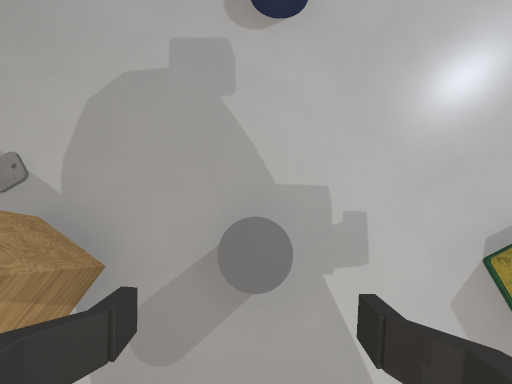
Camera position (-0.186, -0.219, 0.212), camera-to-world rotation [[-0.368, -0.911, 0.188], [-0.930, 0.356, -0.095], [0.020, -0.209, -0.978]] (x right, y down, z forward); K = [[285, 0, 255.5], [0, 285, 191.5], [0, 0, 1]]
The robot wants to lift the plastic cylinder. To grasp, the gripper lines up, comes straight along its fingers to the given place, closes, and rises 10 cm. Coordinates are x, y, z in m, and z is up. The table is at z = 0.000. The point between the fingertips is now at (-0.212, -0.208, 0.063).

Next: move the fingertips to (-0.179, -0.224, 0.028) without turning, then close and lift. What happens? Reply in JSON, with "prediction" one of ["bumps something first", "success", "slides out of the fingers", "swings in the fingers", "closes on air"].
{"prediction": "success"}

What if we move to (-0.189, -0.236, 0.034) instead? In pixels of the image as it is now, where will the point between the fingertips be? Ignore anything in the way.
(277, 248)

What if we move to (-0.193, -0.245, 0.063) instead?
(302, 246)
